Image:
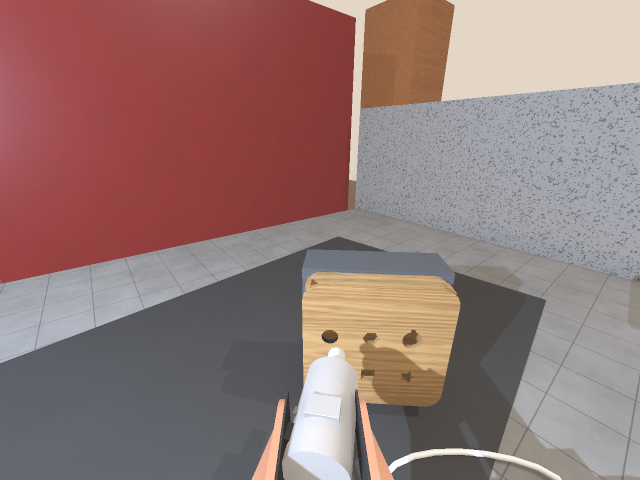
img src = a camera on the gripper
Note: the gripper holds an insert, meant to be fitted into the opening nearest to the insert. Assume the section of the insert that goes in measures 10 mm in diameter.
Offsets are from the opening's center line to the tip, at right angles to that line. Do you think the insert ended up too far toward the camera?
Yes

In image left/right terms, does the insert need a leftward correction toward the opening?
Yes

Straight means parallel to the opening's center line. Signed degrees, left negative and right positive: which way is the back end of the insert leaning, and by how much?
-7°
